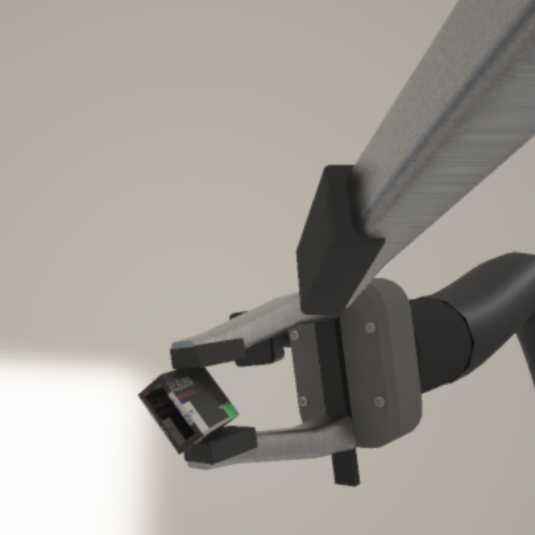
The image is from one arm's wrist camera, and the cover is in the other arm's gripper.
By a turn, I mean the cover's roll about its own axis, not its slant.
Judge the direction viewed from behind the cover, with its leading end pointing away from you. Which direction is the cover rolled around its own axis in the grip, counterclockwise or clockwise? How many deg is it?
Clockwise, 32°
